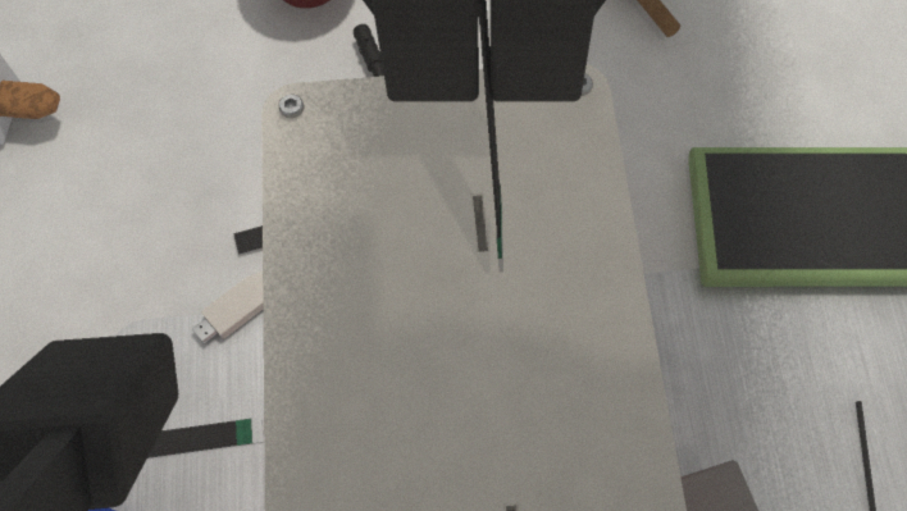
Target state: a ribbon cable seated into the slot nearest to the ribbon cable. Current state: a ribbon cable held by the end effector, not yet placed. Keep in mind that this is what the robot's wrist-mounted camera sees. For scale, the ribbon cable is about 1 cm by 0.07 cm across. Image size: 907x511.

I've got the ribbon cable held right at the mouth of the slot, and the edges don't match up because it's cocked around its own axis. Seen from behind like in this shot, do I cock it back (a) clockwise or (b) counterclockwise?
b
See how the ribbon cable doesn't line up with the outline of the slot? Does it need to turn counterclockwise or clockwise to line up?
counterclockwise
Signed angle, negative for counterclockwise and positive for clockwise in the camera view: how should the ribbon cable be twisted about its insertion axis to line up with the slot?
-6°
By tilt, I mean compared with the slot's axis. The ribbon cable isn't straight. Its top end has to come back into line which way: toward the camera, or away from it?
toward
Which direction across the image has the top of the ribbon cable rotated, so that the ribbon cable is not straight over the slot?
Left
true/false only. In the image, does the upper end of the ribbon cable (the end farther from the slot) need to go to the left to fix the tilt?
false
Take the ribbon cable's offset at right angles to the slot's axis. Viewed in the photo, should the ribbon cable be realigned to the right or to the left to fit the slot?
Left
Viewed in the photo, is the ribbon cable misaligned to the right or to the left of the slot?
Right
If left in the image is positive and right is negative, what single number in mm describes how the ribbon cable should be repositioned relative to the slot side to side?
+4 mm
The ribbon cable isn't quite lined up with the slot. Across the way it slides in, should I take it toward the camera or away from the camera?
away
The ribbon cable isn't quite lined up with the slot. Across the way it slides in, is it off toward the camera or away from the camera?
toward
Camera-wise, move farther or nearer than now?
Farther
